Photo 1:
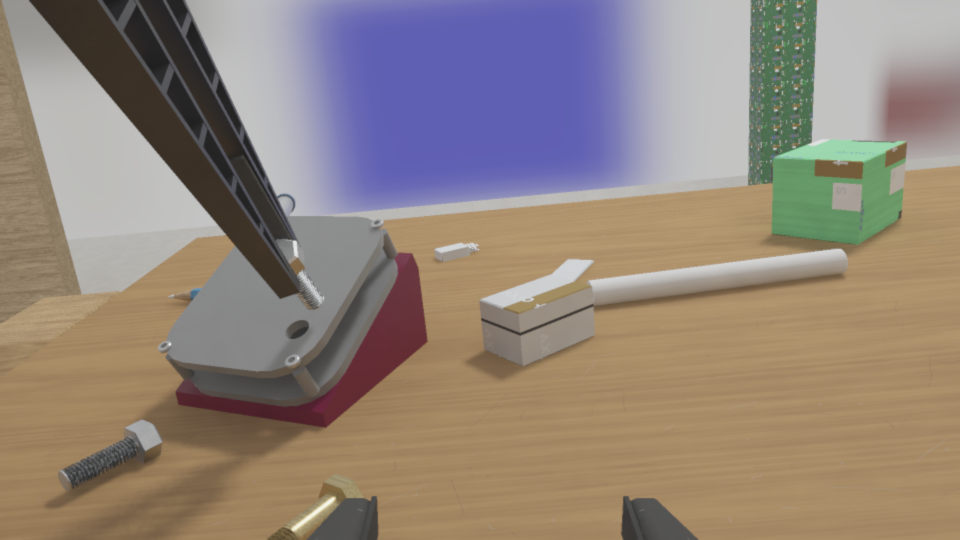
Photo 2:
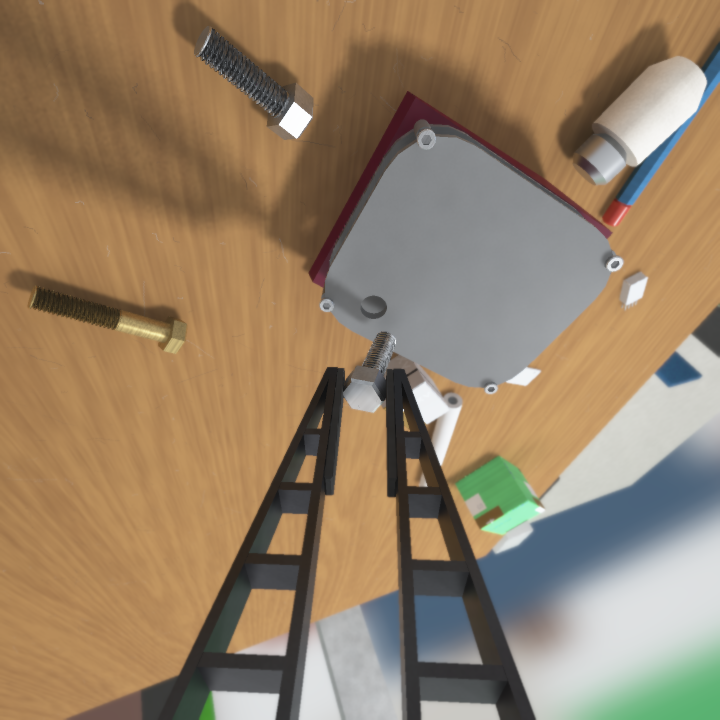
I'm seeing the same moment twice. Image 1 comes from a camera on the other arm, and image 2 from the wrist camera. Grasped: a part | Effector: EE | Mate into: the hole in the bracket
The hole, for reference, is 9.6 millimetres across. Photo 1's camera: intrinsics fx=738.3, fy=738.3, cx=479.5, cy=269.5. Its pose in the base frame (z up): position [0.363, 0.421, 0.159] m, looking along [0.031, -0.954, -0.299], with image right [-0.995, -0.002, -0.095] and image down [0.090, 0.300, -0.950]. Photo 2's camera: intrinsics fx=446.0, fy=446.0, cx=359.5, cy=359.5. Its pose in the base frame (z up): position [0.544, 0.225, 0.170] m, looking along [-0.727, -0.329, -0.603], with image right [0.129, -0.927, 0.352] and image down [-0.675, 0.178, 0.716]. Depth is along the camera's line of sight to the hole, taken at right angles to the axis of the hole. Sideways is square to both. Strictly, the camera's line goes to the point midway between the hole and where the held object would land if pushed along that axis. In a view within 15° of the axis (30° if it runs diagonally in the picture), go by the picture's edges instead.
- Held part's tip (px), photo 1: (314, 301)
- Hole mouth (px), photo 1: (297, 329)
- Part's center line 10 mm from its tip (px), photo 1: (303, 287)
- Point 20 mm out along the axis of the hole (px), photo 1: (273, 292)
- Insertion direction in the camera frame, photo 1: [0.27, 0.71, 0.65]
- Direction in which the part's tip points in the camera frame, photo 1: [0.20, 0.55, 0.81]
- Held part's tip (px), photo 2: (385, 340)
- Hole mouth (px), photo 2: (373, 307)
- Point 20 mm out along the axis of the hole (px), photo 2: (372, 338)
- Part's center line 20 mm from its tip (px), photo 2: (371, 373)
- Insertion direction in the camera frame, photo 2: [0.04, -0.59, 0.80]
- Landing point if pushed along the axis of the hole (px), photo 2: (385, 330)
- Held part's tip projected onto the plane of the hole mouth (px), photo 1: (321, 313)
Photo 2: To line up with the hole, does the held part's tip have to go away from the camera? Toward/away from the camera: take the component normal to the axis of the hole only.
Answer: No
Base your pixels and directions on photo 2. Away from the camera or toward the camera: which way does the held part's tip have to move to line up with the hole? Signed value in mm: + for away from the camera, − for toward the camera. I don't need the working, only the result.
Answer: -9.7
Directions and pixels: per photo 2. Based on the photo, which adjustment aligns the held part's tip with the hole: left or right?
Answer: Left
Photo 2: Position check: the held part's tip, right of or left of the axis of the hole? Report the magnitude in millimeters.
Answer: Right, 4.5 mm
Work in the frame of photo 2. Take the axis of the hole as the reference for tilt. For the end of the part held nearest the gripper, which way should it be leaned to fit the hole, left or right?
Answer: right
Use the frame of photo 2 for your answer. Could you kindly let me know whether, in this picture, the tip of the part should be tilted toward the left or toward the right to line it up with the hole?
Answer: The tip should be tilted toward the left.
